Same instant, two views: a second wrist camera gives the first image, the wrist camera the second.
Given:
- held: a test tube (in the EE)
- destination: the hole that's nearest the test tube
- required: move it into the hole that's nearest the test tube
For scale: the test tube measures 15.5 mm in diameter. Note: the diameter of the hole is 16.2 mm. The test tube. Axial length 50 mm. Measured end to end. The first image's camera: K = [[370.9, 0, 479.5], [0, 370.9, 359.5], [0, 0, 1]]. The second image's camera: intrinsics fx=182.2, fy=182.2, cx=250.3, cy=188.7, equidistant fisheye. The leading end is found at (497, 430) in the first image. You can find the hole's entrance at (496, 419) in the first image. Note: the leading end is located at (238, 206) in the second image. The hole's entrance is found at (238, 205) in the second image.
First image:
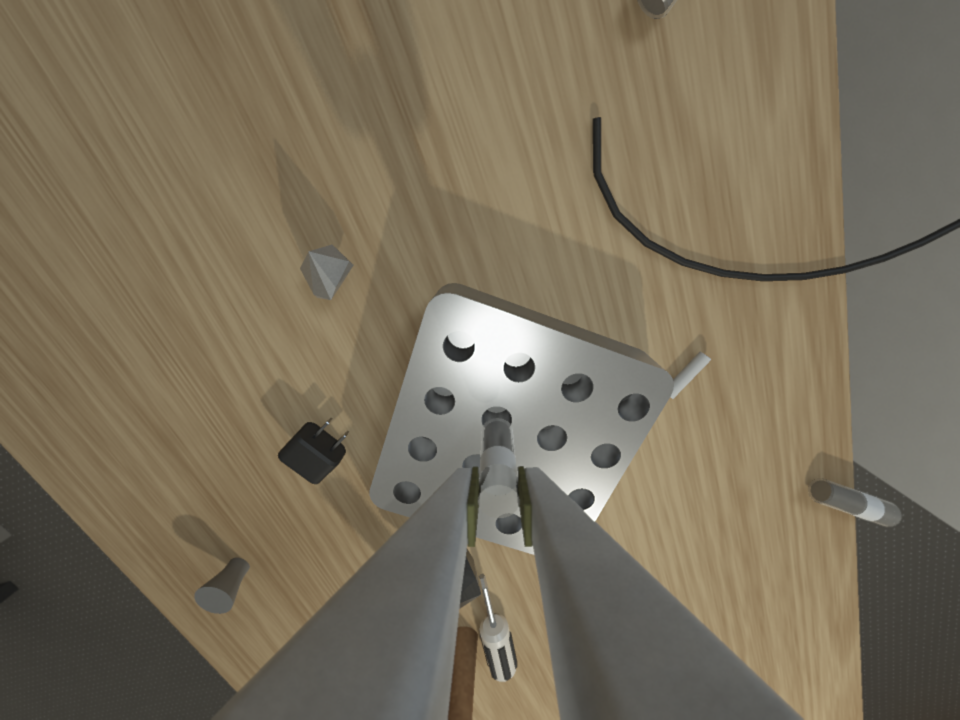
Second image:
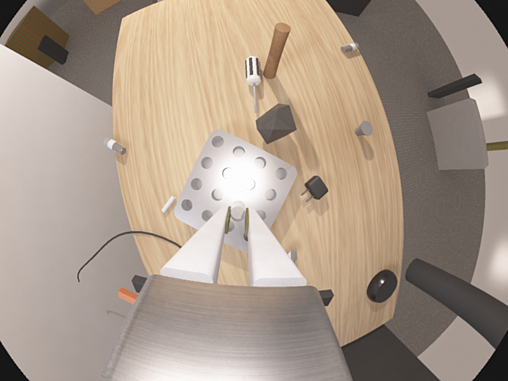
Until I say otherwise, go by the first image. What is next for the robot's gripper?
It's lined up and straight, so push it straight in.
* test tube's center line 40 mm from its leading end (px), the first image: (498, 484)
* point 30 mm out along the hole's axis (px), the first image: (497, 453)
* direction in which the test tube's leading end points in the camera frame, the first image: [0.03, -0.35, 0.93]
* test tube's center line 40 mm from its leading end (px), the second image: (238, 212)
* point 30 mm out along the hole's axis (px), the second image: (238, 209)
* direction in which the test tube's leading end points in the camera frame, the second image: [-0.06, -0.05, 1.00]
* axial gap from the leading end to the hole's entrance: 11 mm
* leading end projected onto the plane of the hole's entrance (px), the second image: (238, 205)
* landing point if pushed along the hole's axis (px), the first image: (497, 419)
